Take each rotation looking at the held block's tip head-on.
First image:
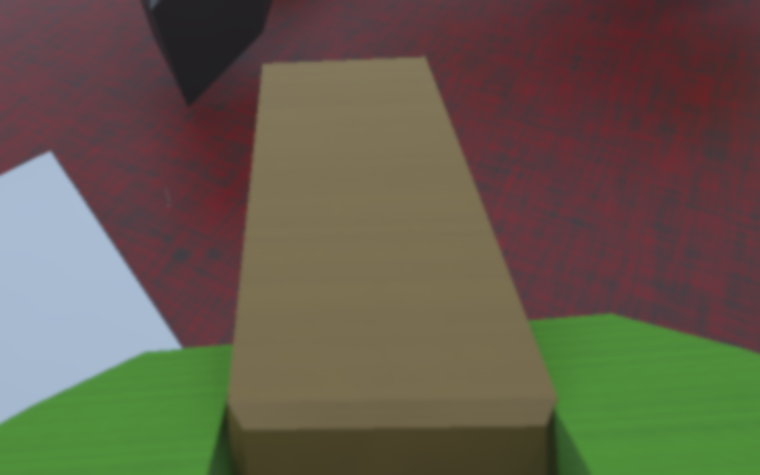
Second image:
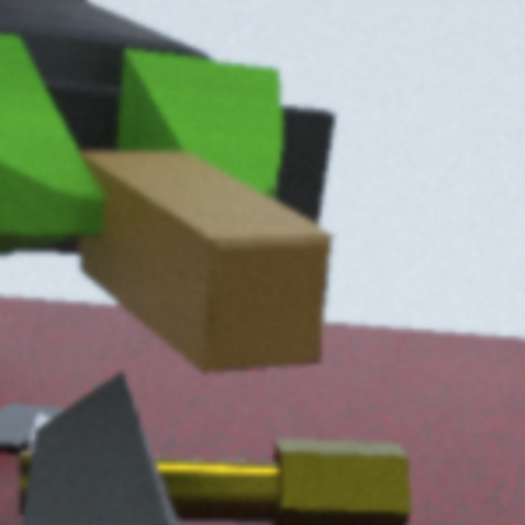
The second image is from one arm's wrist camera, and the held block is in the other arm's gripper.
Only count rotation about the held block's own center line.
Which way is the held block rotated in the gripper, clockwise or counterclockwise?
counterclockwise
